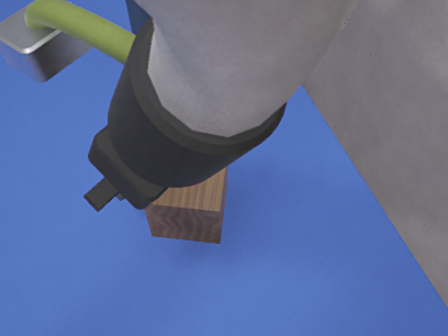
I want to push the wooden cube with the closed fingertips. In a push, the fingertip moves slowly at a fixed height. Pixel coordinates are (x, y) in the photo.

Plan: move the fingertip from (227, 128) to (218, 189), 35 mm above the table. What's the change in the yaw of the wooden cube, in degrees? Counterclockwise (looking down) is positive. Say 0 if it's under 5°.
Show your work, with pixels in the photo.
In the photo, it goes mostly down.
The center of mass is at (189, 193).
The push's line passes right of the center of mass.
Pushing down, right of the center of mass, turns it clockwise.
Answer: -39
